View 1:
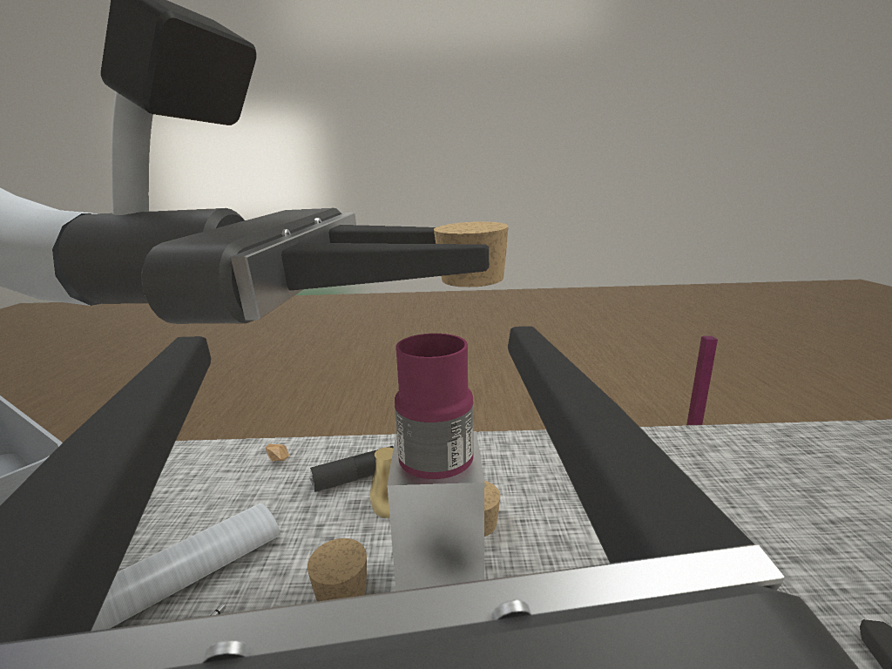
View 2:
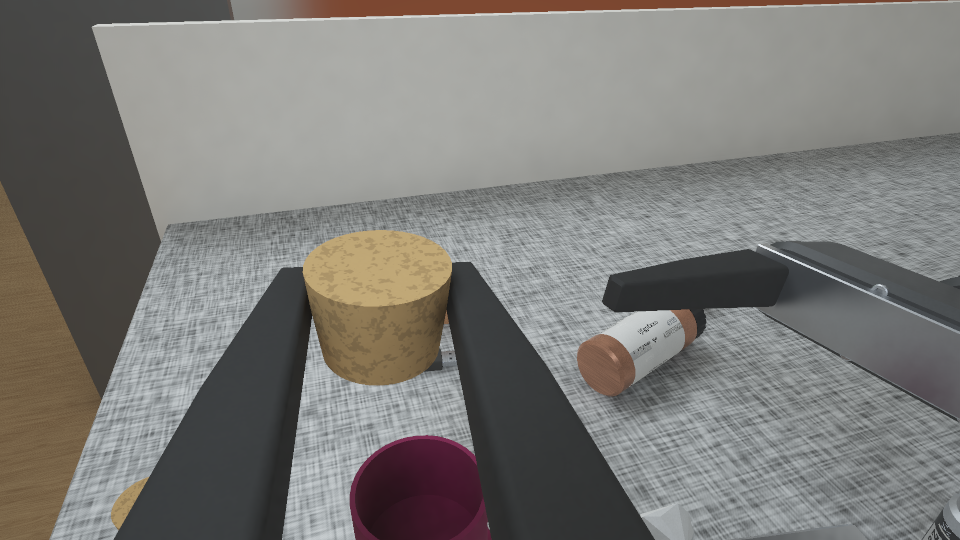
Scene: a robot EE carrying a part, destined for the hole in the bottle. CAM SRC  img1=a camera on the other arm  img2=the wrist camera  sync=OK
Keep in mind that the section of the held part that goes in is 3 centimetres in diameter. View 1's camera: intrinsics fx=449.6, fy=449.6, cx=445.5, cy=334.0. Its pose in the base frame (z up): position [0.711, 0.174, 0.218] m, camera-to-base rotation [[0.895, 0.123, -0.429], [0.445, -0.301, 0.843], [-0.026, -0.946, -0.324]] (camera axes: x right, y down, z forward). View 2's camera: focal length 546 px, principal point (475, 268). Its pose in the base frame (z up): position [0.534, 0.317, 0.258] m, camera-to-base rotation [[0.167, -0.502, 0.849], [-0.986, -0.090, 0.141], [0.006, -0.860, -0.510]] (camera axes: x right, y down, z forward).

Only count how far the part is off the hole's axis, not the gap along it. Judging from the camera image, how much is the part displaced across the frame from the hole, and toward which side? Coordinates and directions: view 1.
19 mm toward the right
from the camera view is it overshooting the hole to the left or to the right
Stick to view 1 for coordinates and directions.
to the right
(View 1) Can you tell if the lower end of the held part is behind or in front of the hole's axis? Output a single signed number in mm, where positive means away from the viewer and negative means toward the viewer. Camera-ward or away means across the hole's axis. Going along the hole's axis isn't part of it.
4
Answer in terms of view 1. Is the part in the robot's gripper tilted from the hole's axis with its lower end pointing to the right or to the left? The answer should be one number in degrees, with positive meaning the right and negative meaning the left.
2
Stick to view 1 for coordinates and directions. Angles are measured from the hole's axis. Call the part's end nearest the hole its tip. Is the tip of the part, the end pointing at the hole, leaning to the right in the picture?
Yes
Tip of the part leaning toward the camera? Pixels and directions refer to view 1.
No
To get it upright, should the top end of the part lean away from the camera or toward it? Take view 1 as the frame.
away
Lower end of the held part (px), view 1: (472, 278)
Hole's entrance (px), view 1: (431, 344)
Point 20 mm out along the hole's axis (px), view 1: (430, 302)
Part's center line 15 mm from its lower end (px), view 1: (471, 245)
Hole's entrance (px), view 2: (419, 488)
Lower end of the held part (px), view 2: (381, 345)
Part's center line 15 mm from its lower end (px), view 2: (380, 292)
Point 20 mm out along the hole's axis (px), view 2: (415, 428)
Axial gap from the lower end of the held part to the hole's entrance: 30 mm
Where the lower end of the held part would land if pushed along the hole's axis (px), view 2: (390, 432)
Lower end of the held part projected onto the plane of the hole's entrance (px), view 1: (473, 340)
